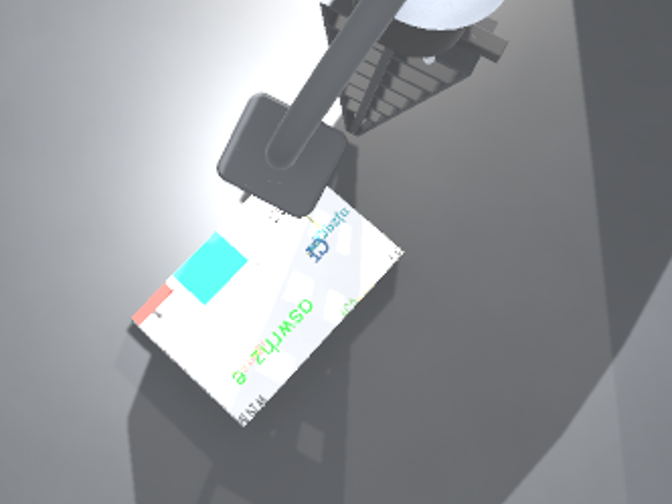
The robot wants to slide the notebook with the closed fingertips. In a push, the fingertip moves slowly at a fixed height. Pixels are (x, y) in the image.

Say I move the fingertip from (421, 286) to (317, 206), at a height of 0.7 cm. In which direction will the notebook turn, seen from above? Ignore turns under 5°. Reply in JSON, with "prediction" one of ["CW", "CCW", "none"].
{"prediction": "CCW"}
